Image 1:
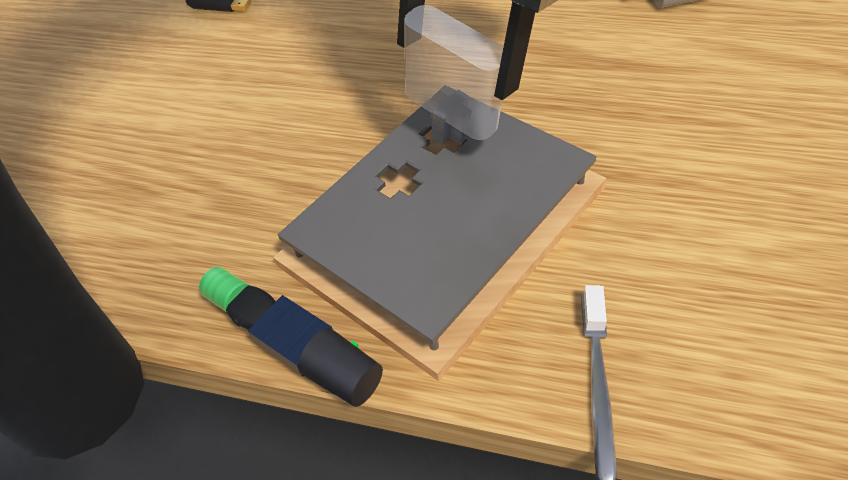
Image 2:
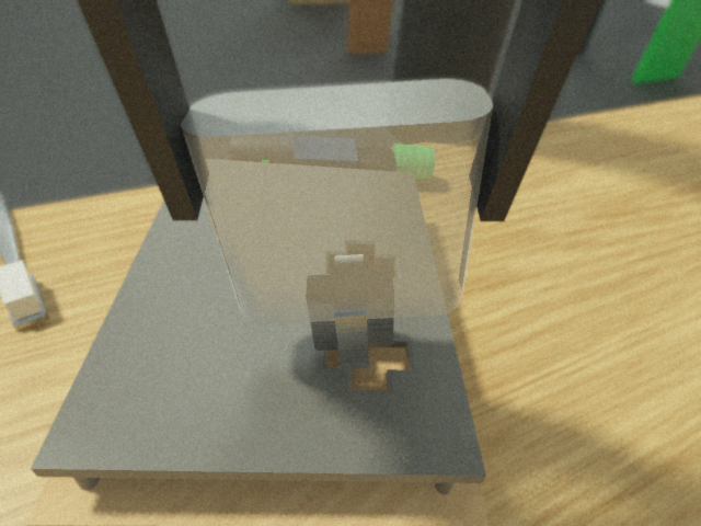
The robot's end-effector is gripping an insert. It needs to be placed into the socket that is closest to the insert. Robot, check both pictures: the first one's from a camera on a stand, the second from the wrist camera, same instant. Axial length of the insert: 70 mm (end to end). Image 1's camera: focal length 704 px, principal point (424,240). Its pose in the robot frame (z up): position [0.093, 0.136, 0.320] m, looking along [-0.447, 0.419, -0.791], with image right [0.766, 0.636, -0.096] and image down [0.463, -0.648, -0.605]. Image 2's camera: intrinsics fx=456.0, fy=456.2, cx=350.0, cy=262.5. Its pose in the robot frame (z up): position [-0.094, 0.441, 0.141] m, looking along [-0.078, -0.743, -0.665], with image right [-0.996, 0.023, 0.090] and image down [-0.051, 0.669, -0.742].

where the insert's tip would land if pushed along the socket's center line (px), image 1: (449,140)

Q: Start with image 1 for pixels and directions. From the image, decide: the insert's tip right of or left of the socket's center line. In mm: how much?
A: right, 4.2 mm
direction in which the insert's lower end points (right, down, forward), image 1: [-0.02, 0.53, 0.85]
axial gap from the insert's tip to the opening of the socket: 6.8 mm
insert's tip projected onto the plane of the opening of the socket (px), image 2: (351,352)
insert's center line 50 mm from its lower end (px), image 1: (453,67)
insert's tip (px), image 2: (353,338)
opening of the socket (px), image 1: (442,137)
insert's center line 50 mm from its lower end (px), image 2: (342,195)
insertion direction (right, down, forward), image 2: [-0.09, 0.74, 0.66]
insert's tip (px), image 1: (449,131)
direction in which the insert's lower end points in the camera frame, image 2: [0.05, 0.74, 0.67]

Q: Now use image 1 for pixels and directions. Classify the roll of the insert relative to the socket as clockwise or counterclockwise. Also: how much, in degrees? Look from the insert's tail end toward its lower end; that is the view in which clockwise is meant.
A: 0.0°

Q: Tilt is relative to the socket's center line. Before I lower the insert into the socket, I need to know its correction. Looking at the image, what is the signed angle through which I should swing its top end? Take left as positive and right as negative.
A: 6.1°

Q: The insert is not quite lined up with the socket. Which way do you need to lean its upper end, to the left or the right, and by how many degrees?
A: To the left, 6.1°

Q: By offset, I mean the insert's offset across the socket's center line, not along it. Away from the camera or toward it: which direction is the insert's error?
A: Toward the camera.

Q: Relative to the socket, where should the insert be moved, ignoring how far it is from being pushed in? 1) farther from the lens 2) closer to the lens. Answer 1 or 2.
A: 1
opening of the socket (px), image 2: (368,351)
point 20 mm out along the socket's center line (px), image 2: (377,307)

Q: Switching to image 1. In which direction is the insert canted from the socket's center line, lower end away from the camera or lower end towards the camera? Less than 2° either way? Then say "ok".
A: away
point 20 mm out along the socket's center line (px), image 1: (439,111)
